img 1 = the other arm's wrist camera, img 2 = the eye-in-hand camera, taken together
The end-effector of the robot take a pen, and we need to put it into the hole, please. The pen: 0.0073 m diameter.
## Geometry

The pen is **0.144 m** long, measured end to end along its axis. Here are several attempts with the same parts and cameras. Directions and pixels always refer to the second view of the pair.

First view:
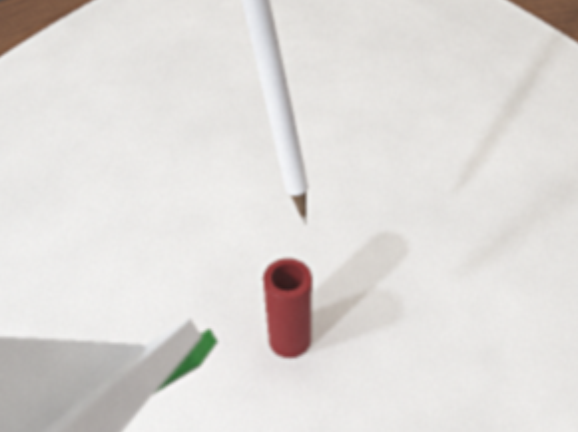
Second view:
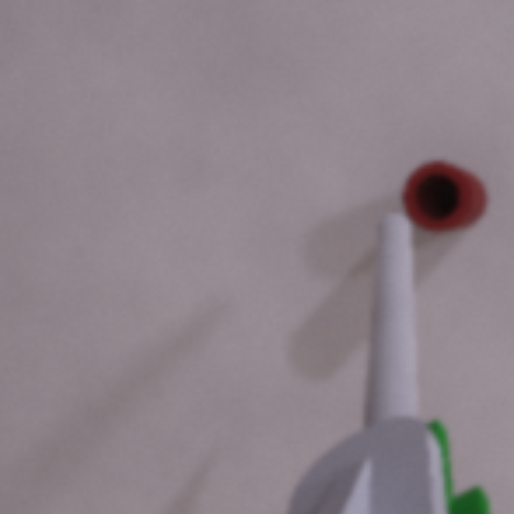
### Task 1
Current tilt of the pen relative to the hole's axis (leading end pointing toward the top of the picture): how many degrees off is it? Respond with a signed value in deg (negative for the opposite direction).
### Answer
16
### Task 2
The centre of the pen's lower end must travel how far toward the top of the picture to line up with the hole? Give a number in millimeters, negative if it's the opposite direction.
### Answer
3.8
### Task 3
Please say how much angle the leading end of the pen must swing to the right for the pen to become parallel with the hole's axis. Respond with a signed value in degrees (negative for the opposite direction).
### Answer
9
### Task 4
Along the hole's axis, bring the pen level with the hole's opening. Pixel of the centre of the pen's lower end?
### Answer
(412, 211)
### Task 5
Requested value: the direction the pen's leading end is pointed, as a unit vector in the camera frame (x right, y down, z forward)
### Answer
[0.01, -0.36, 0.93]

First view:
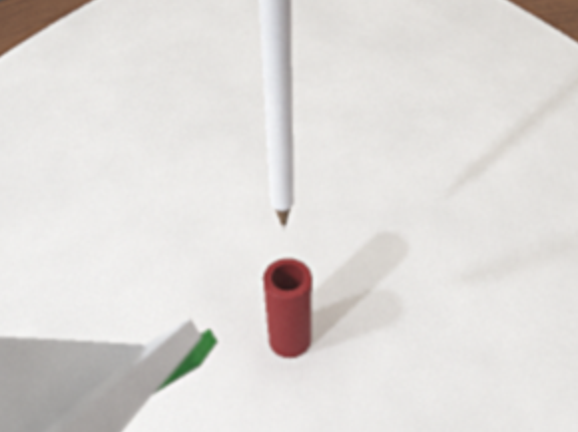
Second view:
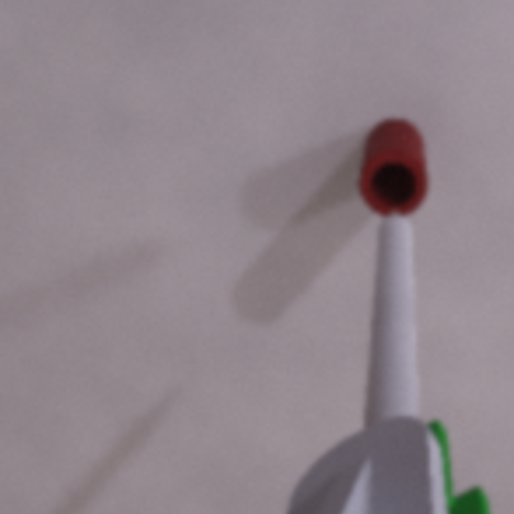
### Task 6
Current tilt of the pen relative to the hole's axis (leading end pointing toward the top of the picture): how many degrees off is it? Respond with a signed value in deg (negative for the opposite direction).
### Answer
0
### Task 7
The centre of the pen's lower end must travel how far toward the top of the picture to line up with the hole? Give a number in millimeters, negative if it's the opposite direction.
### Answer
-0.3
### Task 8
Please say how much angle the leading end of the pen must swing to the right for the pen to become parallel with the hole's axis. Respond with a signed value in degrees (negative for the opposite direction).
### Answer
0
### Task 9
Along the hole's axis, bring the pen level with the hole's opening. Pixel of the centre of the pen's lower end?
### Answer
(395, 183)
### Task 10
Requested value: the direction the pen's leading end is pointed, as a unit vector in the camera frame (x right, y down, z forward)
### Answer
[0.01, -0.36, 0.93]

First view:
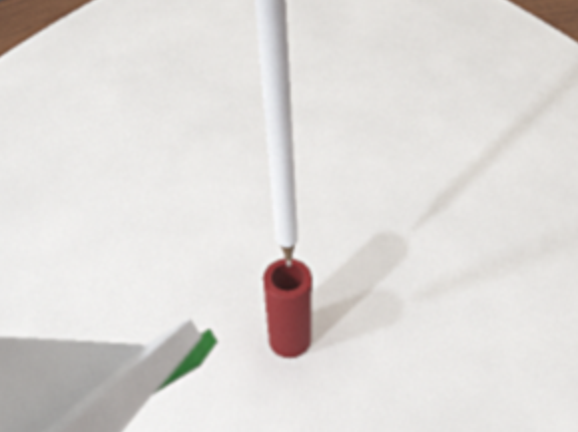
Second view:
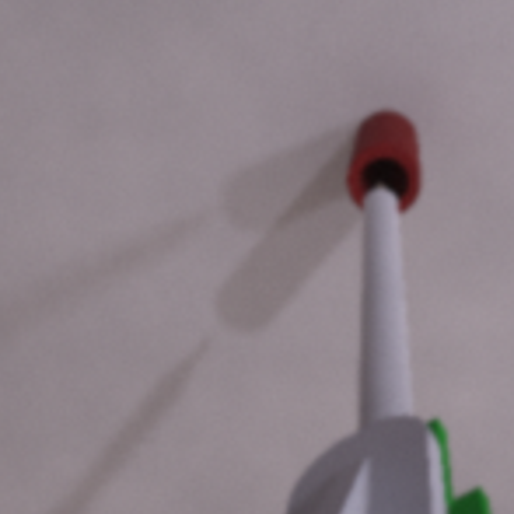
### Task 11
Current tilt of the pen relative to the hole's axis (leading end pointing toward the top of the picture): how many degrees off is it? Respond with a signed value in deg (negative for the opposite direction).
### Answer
3
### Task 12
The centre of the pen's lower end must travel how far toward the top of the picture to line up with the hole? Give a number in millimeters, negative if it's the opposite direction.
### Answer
-1.4
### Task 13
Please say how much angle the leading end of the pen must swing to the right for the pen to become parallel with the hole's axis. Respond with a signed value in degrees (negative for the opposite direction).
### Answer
1
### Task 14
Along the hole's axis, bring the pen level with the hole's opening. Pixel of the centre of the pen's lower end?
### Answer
(380, 176)
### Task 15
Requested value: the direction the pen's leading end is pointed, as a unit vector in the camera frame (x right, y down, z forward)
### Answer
[-0.02, -0.40, 0.91]
